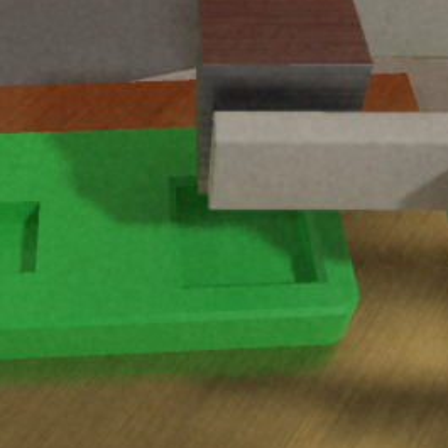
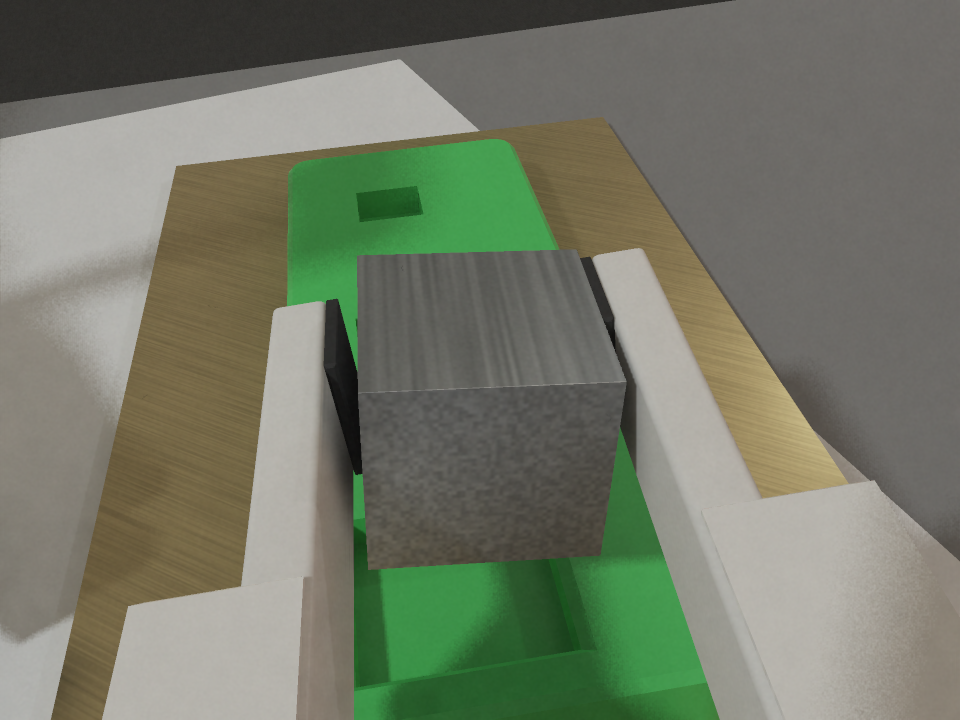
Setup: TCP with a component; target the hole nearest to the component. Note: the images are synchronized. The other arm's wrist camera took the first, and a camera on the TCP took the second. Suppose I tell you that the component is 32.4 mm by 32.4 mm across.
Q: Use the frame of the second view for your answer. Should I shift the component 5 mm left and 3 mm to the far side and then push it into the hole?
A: Not yet. Swing the component's back end 5 degrees left, pivoting on its bottom. Turn it 3 degrees counterclockwise, as seen from its back end. Then make that move, and guide it straight in.
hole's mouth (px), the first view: [244, 227]
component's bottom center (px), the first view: [263, 148]
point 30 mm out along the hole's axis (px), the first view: [256, 138]
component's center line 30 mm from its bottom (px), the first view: [279, 23]
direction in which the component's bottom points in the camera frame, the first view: [0.00, 0.56, 0.83]
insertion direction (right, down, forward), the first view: [0.00, 0.49, 0.87]
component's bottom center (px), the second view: [474, 482]
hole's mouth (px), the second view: [453, 572]
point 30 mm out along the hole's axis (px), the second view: [439, 439]
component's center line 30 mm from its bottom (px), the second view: [479, 317]
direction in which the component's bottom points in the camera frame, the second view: [-0.03, 0.81, 0.59]
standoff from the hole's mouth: 23 mm
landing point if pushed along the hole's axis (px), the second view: [481, 581]
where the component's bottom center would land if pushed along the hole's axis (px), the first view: [252, 214]
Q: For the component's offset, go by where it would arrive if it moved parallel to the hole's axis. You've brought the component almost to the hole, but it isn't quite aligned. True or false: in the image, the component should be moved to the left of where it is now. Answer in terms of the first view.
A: True
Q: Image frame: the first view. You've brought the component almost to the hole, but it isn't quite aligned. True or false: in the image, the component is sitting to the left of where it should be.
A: False
